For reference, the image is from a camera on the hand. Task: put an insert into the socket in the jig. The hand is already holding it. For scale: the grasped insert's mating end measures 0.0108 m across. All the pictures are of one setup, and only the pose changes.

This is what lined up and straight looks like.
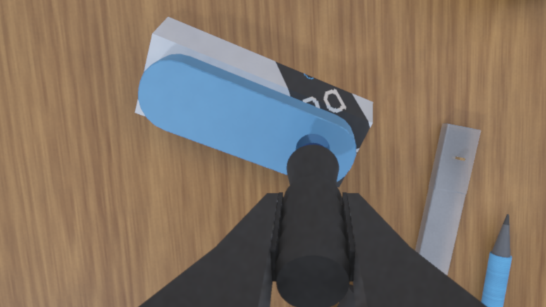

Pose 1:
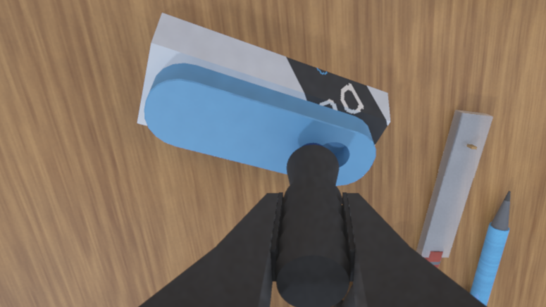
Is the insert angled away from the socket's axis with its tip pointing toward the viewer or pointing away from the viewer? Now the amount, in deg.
15° away
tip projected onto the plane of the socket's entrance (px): [312, 154]
